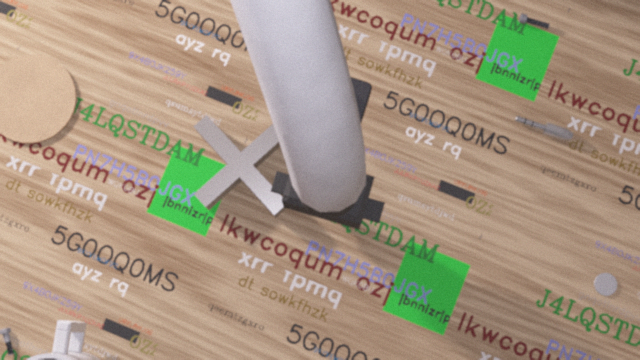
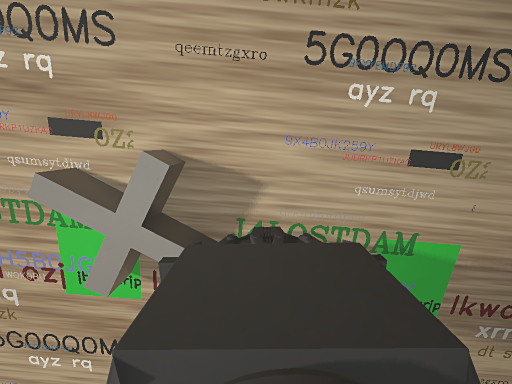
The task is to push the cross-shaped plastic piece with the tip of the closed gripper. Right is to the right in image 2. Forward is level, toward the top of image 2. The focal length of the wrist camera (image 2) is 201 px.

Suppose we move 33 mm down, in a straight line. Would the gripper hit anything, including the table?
Yes

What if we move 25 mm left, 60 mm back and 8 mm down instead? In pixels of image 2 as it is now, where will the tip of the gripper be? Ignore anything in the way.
(234, 299)
